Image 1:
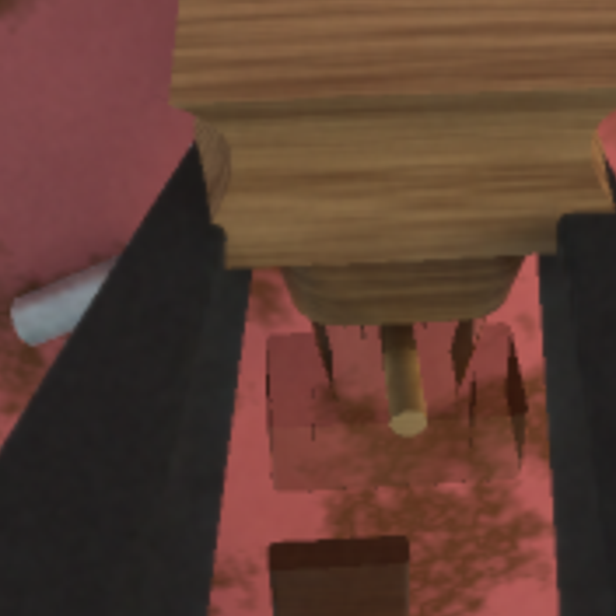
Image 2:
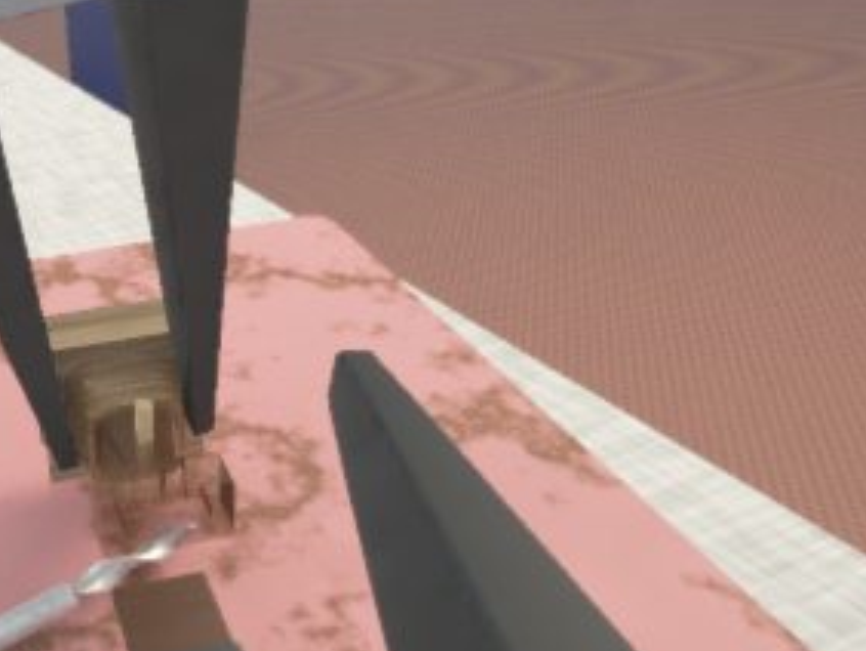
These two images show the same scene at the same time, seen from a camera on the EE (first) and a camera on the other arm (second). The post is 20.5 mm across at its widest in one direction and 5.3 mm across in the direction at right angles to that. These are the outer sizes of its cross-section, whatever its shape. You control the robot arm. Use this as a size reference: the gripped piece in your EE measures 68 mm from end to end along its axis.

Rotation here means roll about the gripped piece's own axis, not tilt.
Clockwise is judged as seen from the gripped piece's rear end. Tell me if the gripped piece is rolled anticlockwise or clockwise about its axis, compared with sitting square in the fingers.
anticlockwise
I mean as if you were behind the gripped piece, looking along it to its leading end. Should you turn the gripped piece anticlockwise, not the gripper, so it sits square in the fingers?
no
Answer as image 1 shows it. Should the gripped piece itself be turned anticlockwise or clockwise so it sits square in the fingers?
clockwise
